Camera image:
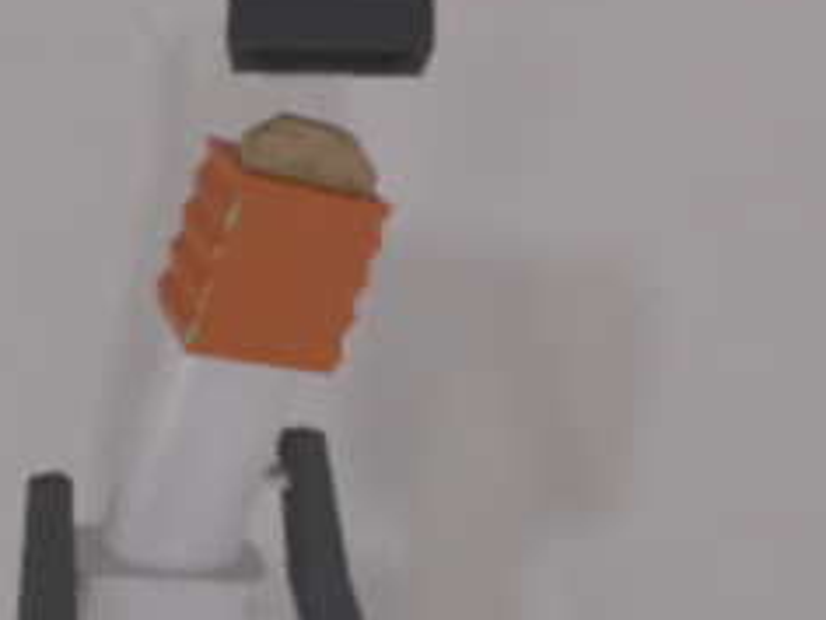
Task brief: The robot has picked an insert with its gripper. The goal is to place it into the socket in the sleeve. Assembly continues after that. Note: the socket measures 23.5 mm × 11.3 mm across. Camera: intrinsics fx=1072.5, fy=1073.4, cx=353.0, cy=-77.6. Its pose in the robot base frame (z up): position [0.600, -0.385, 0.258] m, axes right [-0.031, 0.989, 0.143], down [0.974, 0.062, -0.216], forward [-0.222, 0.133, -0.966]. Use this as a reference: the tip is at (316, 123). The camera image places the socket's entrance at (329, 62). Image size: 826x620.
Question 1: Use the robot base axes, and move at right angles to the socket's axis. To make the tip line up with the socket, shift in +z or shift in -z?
+z
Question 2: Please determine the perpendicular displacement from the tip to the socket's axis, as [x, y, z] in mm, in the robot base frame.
[-0.9, 1.1, 5.1]
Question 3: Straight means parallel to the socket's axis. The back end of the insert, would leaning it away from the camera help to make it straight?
No
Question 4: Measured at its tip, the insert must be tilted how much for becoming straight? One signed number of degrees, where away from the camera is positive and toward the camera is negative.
+22.3°
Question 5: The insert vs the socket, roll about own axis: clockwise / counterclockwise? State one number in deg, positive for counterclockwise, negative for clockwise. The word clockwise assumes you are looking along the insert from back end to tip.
-26.0
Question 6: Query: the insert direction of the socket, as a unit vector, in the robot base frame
[-0.99, 0.00, -0.17]
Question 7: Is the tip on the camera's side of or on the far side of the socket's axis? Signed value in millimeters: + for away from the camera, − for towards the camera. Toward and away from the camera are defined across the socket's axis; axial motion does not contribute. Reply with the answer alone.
5.1
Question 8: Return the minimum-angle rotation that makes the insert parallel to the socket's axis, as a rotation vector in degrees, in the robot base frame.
[-3, -24, 16]
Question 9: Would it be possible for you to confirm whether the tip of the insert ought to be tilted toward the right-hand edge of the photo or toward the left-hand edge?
It ought to be tilted toward the left-hand edge.
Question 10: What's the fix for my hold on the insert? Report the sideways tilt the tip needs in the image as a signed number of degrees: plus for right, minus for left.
-18.2°
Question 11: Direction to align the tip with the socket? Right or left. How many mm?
1.7 mm right
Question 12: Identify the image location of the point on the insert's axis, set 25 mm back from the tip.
(257, 291)
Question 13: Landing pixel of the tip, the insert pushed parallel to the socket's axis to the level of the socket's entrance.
(317, 71)
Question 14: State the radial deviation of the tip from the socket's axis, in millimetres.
5.3
